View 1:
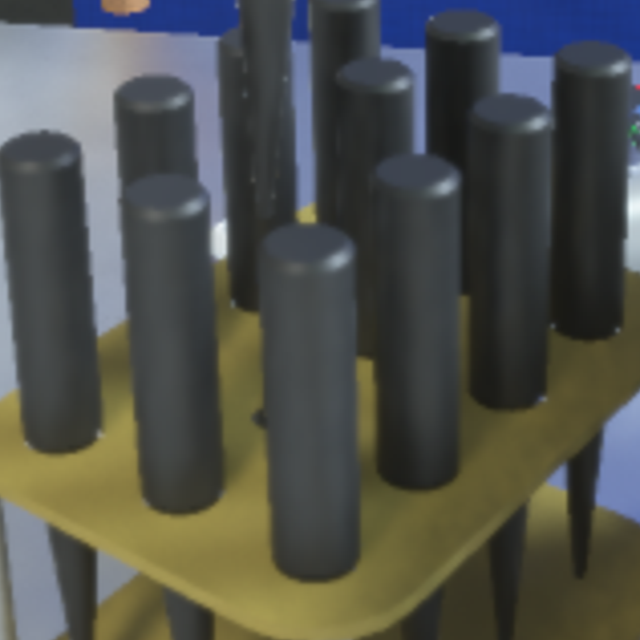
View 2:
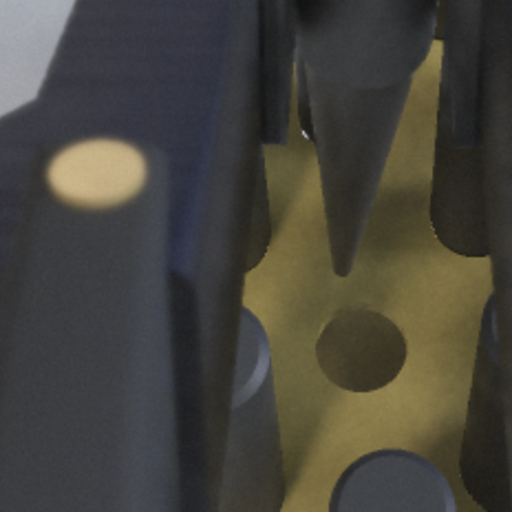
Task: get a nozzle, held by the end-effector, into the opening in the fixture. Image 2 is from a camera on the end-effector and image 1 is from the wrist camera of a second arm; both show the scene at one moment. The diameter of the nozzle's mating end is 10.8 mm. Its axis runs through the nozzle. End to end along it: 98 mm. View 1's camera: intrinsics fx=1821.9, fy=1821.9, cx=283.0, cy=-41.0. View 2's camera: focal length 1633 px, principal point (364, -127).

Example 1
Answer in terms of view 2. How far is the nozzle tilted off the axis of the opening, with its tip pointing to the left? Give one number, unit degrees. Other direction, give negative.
2
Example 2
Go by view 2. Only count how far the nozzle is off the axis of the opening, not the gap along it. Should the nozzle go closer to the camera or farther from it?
Farther
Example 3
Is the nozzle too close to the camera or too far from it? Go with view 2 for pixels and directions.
Too close
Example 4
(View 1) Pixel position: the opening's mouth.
(287, 410)
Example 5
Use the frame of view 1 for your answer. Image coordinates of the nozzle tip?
(264, 215)
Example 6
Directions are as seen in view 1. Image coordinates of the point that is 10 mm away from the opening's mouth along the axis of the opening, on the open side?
(285, 353)
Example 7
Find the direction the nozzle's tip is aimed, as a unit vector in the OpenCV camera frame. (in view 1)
[-0.01, 0.94, 0.35]
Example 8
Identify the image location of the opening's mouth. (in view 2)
(361, 346)
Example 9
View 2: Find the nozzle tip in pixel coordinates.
(342, 267)
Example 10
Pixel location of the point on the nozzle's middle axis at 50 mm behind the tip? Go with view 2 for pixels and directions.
(362, 34)
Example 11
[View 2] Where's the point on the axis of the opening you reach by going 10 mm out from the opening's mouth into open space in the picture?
(361, 317)
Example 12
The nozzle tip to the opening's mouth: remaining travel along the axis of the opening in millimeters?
35.9 mm
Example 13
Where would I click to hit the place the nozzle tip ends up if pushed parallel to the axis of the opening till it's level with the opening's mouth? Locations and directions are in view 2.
(344, 380)
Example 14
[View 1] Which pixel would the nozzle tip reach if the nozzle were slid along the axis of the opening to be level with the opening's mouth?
(274, 428)
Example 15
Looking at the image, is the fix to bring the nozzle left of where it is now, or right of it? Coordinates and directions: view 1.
The fix is to bring it right.
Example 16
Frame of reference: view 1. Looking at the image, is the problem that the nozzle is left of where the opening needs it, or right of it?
It's left of it.
